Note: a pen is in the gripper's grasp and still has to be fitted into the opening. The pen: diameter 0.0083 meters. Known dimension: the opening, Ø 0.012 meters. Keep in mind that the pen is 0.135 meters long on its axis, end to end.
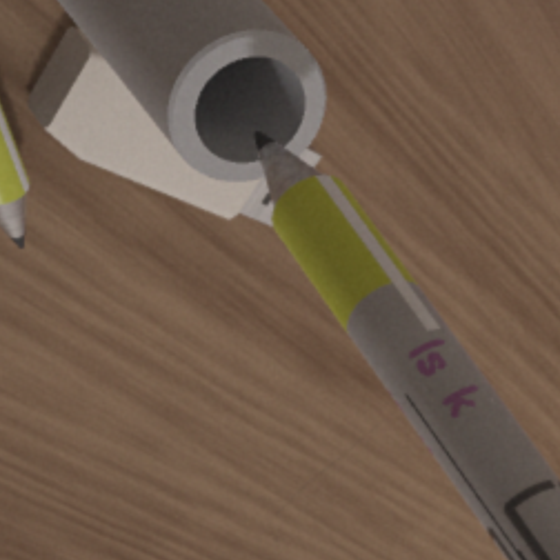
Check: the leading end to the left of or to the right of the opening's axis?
Left

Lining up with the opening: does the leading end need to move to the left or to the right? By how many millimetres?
Right, 1.0 mm

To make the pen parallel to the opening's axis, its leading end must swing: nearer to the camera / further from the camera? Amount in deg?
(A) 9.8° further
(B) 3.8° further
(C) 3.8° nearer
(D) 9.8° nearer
A

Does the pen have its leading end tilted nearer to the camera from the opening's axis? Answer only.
Yes
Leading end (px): (257, 133)
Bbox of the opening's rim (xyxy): [194, 56, 305, 163]
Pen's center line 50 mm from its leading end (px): (524, 507)
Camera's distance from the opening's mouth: 15.4 cm
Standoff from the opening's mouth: 3.3 mm
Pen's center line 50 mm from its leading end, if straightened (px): (523, 449)
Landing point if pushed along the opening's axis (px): (242, 116)
